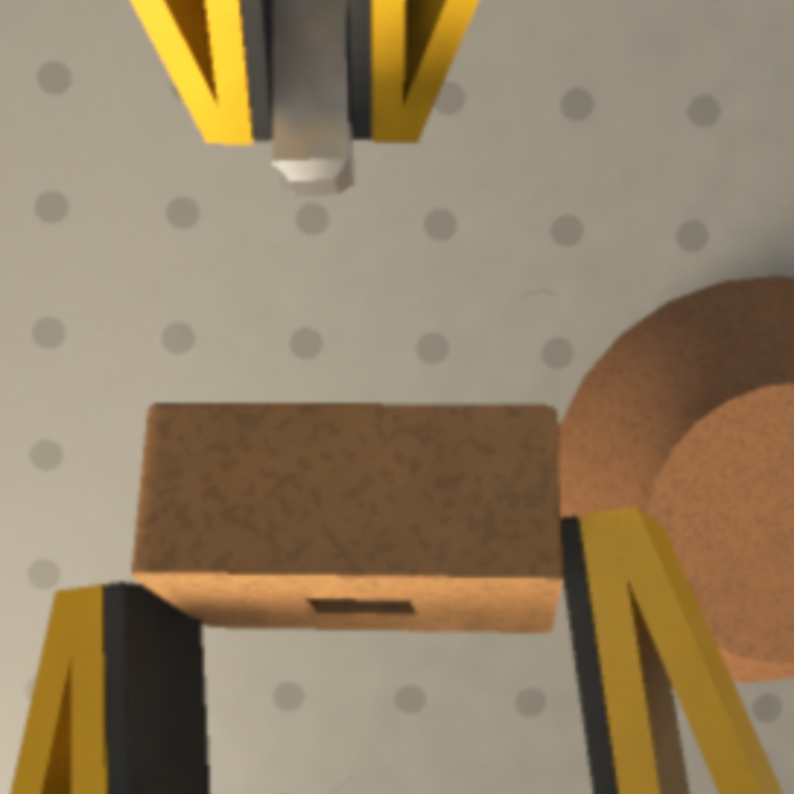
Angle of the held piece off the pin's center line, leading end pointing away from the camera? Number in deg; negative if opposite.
3
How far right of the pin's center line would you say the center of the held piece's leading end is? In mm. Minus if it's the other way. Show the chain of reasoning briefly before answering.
Leading end at [367, 451], pin at [314, 187]
Gap along the axis ≈ 27.3 mm
Pushed straight on, it lands at [360, 183]
Its miss has a component of 46.1 px right
Scale that way ≈ 9.74 px/mm
Offset = 46.1 / 9.74 = 4.7 mm
Answer: 4.7
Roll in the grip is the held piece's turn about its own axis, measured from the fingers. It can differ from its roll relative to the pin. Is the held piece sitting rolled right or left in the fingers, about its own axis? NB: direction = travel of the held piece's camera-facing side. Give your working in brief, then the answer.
Across its leading end, its midline runs from [185, 450] to [553, 453]
Square in the fingers, that would run from [199, 460] to [548, 442]
So it's rolled about 14° right
Answer: right
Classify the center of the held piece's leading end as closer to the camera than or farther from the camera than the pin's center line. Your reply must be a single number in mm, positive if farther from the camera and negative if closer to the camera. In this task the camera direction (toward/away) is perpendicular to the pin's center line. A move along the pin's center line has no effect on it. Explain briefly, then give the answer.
Leading end at [367, 451], pin at [314, 187]
Gap along the axis ≈ 27.3 mm
Pushed straight on, it lands at [360, 183]
Its miss has a component of 3.5 px closer to the camera
Scale that way ≈ 3.4 px/mm
Offset = 3.5 / 3.4 = 1.0 mm
Answer: -1.0
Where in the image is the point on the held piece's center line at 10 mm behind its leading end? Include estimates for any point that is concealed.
[364, 559]
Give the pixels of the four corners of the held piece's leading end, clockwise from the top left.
[143, 401], [558, 403], [548, 492], [219, 489]
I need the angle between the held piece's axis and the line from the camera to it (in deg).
77
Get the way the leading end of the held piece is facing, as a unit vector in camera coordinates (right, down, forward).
[0.02, -0.90, 0.43]
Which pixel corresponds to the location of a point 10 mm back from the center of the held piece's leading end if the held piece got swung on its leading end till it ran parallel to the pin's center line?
[370, 560]
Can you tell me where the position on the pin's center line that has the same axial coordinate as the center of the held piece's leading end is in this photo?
[318, 455]
